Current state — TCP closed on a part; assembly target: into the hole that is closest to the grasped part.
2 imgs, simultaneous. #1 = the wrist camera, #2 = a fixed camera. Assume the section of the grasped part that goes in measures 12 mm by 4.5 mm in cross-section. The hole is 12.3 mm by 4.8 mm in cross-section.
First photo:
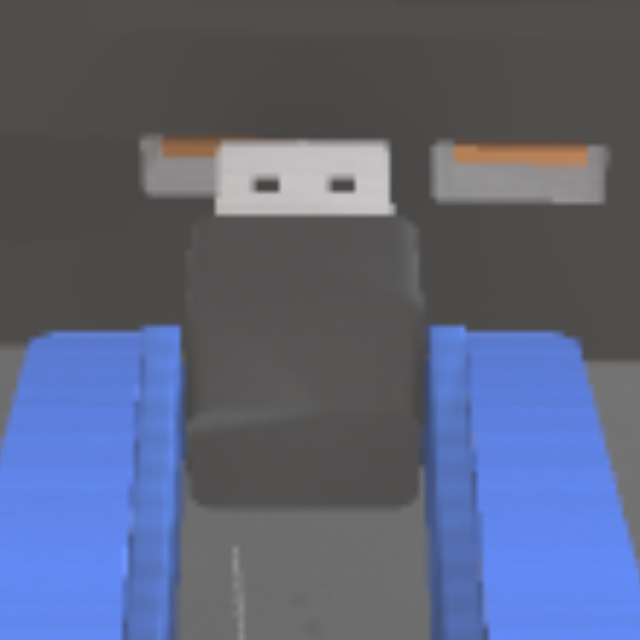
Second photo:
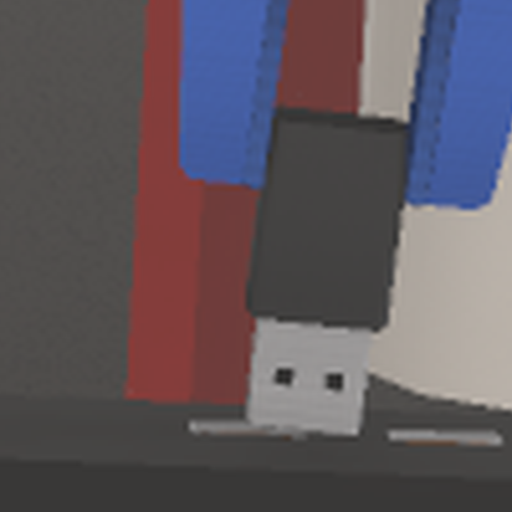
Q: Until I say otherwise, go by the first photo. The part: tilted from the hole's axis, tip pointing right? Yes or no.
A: no

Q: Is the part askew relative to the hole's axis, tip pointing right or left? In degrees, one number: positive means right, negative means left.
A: -4

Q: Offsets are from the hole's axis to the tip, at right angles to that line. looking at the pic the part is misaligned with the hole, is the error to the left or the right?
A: to the right

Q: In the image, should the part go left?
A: Yes

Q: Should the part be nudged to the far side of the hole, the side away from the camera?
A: Yes

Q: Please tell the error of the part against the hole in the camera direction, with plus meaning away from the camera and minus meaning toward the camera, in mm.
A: -1.2 mm

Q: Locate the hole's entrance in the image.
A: [226, 166]

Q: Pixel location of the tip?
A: [303, 168]

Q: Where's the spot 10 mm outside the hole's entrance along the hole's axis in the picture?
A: [213, 240]

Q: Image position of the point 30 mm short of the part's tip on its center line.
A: [303, 425]

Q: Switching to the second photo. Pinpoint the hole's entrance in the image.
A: [248, 429]

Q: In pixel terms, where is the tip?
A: [301, 425]

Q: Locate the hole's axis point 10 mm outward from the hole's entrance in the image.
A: [253, 337]

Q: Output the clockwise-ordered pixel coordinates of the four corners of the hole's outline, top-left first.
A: [188, 421], [304, 426], [307, 437], [191, 432]

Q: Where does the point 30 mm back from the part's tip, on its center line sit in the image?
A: [336, 151]

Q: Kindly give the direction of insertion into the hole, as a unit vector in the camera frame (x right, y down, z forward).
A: [-0.06, 0.98, 0.18]

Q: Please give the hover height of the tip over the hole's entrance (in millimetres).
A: 0.6 mm

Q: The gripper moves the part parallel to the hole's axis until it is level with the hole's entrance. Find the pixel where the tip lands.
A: [300, 430]

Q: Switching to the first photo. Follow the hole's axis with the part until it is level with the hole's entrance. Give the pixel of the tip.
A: [304, 164]
